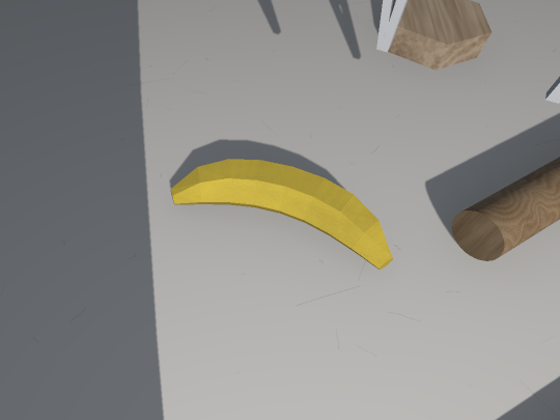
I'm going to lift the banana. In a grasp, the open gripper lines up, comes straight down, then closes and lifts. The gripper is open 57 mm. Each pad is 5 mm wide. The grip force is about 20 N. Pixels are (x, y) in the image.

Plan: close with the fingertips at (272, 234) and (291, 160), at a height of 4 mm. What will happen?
It's held firmly, and lifts cleanly.
